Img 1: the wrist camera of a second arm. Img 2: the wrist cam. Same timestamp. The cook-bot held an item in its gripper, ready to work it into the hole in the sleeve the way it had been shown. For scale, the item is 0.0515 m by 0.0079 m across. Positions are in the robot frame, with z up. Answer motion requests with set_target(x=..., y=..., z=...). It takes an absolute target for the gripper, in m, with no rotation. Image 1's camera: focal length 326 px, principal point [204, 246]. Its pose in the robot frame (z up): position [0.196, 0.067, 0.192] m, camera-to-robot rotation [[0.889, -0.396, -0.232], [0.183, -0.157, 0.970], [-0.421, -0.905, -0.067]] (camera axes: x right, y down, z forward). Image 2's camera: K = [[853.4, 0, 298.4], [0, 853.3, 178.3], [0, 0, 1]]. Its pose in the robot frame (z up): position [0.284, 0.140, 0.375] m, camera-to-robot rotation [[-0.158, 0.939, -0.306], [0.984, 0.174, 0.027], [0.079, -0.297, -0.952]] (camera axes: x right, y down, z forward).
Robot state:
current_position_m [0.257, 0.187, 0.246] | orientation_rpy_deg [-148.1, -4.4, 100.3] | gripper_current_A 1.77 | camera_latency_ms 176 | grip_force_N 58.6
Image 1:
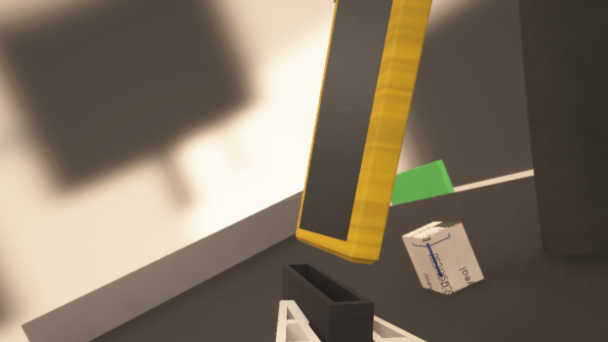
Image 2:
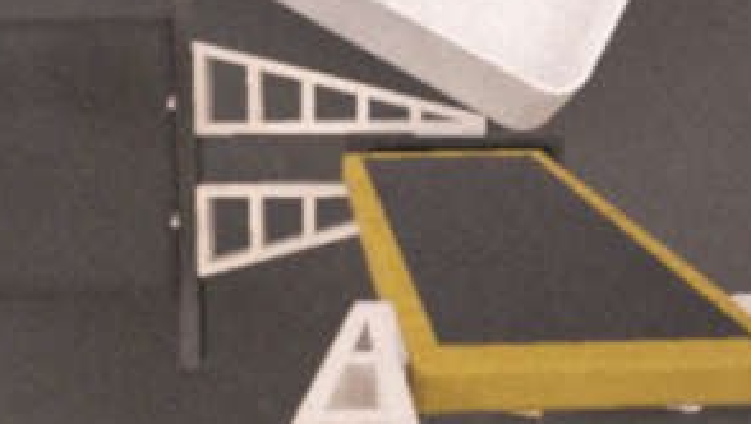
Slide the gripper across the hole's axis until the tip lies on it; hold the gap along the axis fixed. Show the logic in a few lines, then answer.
Now at [0.257, 0.187, 0.246]
Move by [-0.002, 0.008, 0.001]
x: 0.257 - 0.002 = 0.255
y: 0.187 + 0.008 = 0.195
z: 0.246 + 0.001 = 0.247
=> set_target(x=0.255, y=0.195, z=0.247)

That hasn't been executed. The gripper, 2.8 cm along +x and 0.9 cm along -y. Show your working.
Now at [0.257, 0.187, 0.246]
Move by [0.028, -0.009, 0.000]
x: 0.257 + 0.028 = 0.285
y: 0.187 - 0.009 = 0.178
z: 0.246 + 0.000 = 0.246
=> set_target(x=0.285, y=0.178, z=0.246)
